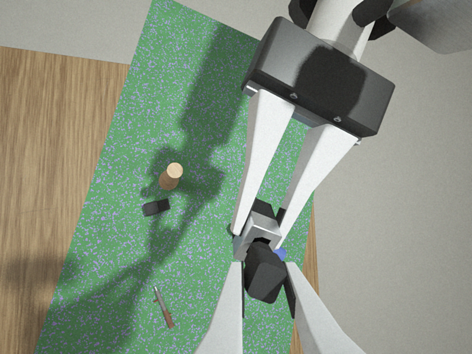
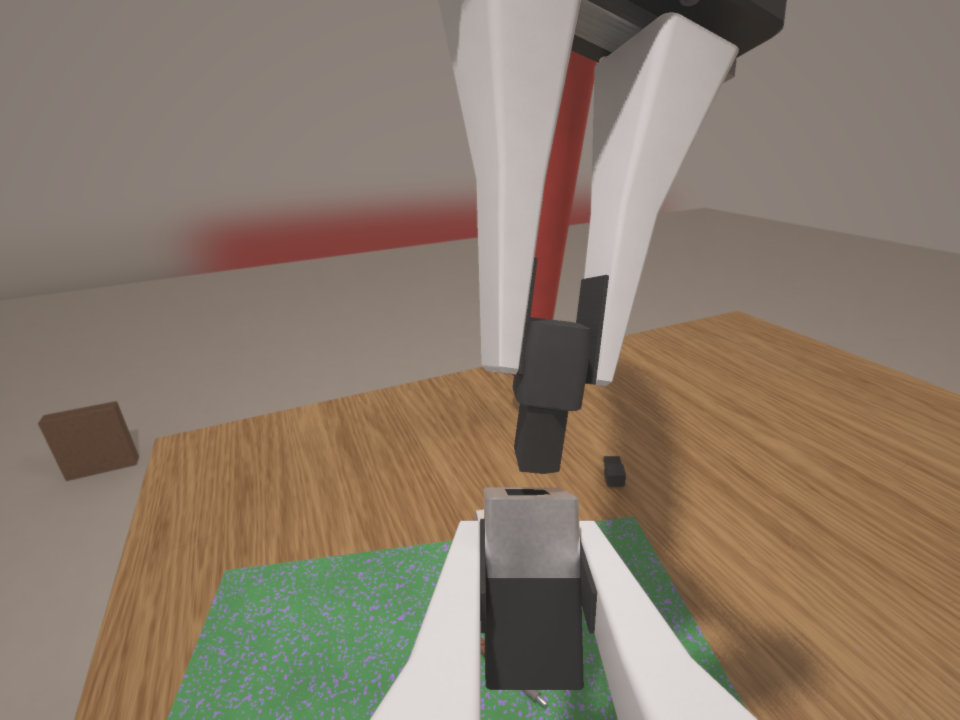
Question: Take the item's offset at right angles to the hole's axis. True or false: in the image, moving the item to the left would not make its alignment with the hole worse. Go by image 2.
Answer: True
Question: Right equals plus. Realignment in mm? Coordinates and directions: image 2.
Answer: -2.5 mm
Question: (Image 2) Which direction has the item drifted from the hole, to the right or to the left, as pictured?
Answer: It has drifted to the right.
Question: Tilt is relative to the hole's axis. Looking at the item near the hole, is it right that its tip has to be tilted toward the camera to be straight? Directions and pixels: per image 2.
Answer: Yes
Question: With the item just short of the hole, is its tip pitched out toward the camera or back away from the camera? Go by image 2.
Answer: Back away from the camera
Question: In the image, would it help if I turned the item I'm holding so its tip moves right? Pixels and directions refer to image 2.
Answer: Yes
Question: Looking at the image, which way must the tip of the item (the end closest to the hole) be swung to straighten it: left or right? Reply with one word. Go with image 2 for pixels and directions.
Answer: right
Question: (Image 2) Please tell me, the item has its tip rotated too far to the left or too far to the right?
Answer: Too far to the left.
